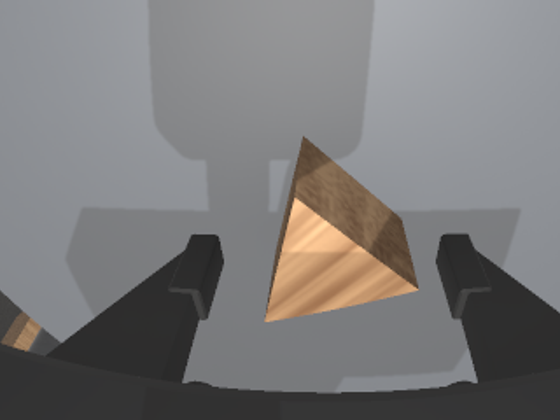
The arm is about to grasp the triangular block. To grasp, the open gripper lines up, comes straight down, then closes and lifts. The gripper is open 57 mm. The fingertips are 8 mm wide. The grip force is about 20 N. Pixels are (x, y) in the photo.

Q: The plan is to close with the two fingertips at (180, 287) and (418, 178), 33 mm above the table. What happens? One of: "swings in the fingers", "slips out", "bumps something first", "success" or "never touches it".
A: never touches it
